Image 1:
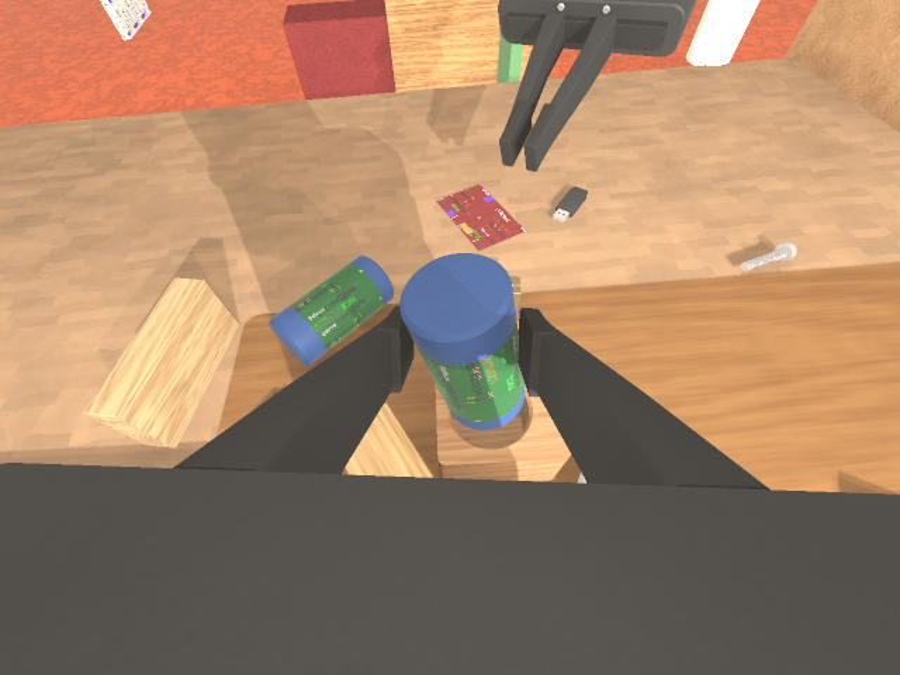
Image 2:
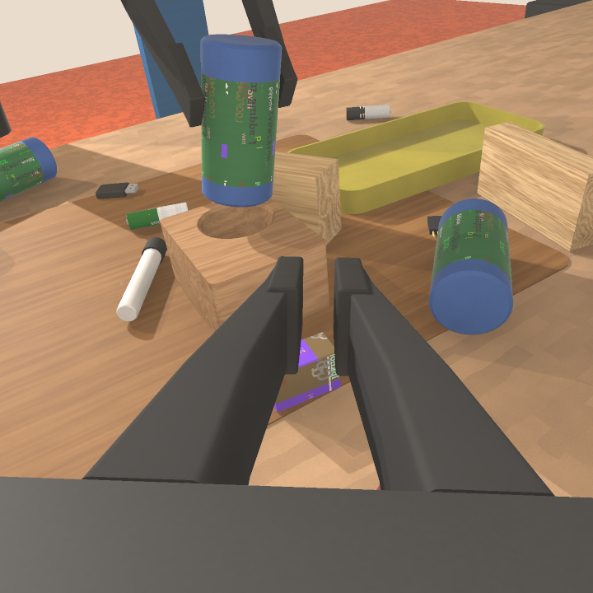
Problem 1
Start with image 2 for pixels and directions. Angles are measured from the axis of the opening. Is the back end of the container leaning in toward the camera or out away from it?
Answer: away

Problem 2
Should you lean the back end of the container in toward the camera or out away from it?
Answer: toward

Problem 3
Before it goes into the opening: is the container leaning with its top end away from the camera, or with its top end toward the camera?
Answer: away

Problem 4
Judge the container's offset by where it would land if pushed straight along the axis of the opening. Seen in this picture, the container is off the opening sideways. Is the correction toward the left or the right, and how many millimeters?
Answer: Toward the left, 3 mm

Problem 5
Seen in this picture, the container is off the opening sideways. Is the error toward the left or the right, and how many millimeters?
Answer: Toward the right, 3 mm

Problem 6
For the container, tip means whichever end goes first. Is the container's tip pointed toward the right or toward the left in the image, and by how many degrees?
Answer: Toward the left, 10.6°
